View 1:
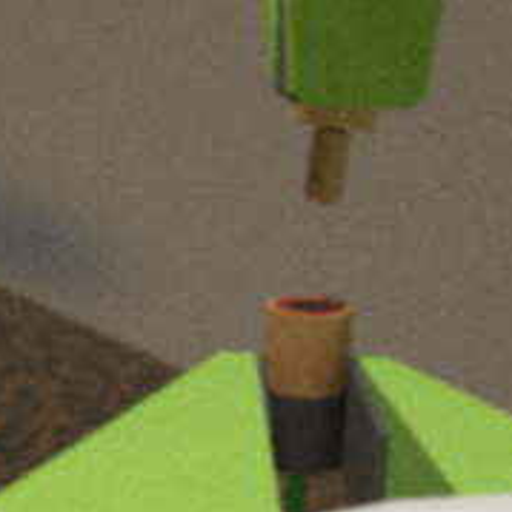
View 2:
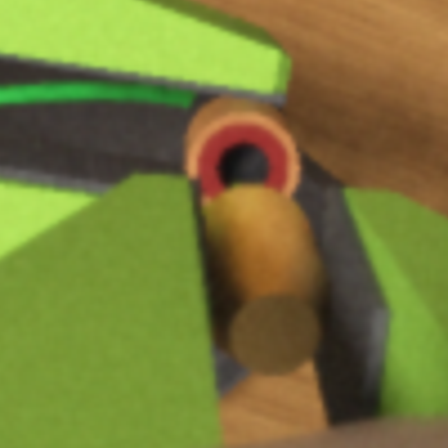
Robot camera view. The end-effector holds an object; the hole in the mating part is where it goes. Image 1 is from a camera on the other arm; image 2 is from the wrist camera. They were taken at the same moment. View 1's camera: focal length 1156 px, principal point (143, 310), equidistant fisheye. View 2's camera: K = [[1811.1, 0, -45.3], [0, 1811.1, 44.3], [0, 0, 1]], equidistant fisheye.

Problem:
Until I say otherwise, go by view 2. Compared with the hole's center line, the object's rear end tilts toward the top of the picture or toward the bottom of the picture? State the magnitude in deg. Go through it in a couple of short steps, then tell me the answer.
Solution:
Leading end at (240, 207)
30 mm back along its center line: (270, 318)
If it were straight, that would be at (253, 289)
The difference has a component of 29.6 px toward the bottom of the picture
At about 10.66 px/mm, that's 29.6 / 10.66 = 2.8 mm
Its rear end leans asin(2.8 / 30) = 5° that way, so its leading end points toward the top of the picture
Final answer: down, 5°
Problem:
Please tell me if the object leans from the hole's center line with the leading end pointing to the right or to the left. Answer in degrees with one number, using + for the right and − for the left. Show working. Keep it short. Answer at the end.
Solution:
Leading end at (240, 207)
30 mm back along its center line: (270, 318)
If it were straight, that would be at (253, 289)
The difference has a component of 18.2 px to the right
At about 11.12 px/mm, that's 18.2 / 11.12 = 1.6 mm
Its rear end leans asin(1.6 / 30) = 3° that way, so its leading end points to the left
Final answer: -3
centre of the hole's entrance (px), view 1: (310, 306)
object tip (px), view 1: (322, 202)
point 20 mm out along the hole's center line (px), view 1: (318, 170)
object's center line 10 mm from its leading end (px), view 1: (331, 133)
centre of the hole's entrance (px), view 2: (243, 168)
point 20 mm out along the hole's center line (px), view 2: (251, 211)
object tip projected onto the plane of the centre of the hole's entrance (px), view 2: (234, 174)
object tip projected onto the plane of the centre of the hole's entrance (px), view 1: (316, 307)
